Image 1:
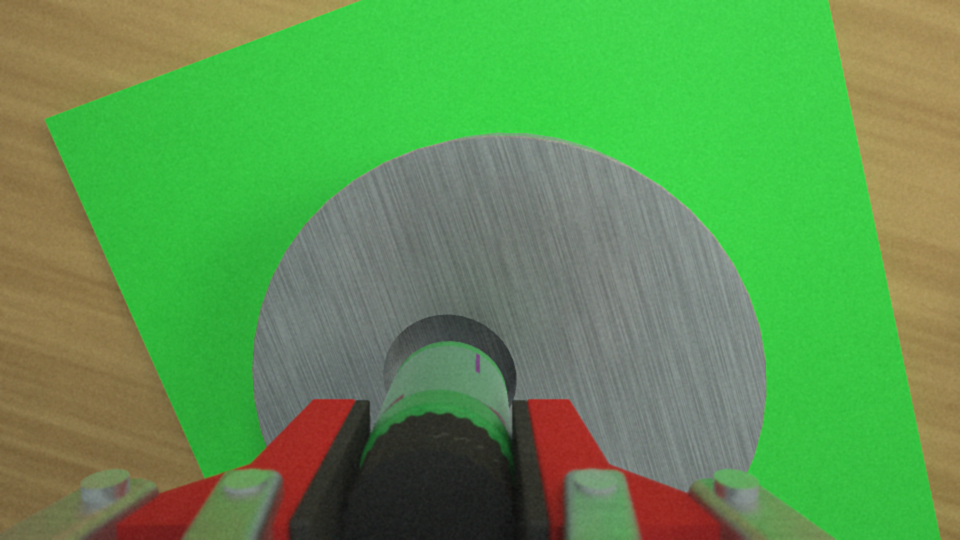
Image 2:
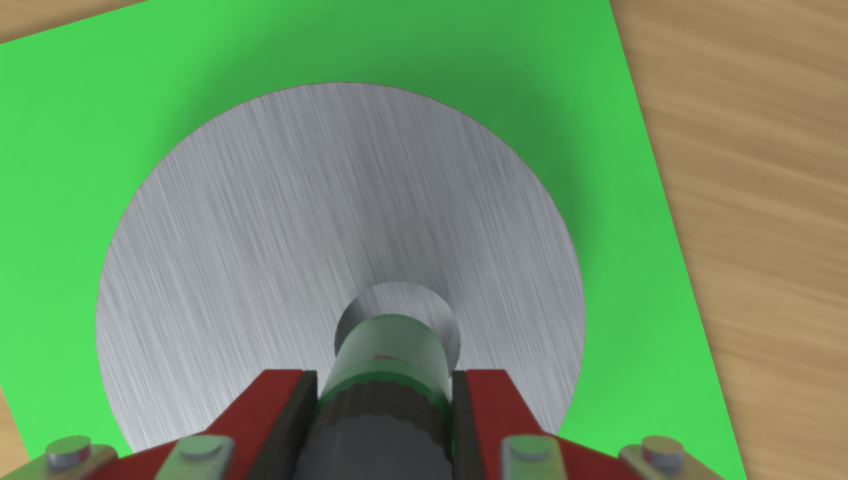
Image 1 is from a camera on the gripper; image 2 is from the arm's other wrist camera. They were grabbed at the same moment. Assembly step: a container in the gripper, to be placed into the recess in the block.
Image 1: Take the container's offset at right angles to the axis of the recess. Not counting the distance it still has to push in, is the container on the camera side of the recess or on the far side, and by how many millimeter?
On the camera side, 1.9 mm.

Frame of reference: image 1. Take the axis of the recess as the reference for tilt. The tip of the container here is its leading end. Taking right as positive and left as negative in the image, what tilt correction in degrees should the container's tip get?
3°

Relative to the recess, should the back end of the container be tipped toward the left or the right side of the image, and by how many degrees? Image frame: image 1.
Toward the left side, 3 degrees

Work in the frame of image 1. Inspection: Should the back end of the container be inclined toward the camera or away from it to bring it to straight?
The back end should be inclined 6° away from the camera.

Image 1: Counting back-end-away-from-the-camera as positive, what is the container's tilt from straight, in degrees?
-6 degrees

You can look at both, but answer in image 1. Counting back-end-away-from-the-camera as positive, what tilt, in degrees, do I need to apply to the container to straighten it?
6 degrees

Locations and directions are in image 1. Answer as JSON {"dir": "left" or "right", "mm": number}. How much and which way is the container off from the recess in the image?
{"dir": "right", "mm": 1.0}

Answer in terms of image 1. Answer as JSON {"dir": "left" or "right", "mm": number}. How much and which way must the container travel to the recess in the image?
{"dir": "left", "mm": 1.0}
